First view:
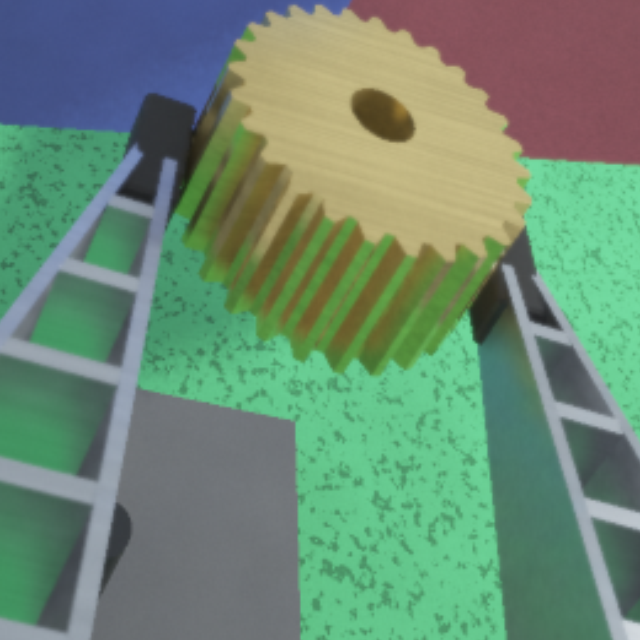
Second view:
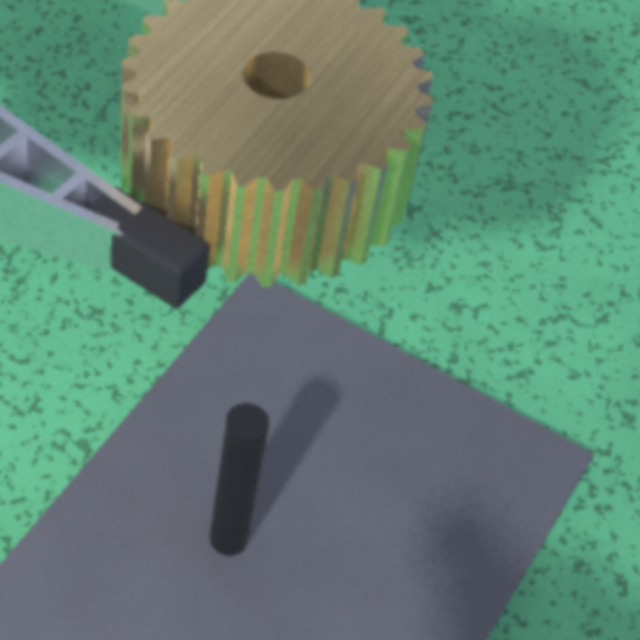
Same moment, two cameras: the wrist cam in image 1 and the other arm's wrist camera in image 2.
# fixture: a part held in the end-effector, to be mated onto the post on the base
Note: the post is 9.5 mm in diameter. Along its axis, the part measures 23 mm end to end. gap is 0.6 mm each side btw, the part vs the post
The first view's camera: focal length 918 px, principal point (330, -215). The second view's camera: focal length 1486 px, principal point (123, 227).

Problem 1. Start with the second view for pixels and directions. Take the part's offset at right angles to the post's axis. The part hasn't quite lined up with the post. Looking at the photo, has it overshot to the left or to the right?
It has overshot to the left.

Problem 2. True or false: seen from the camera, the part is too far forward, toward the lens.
True
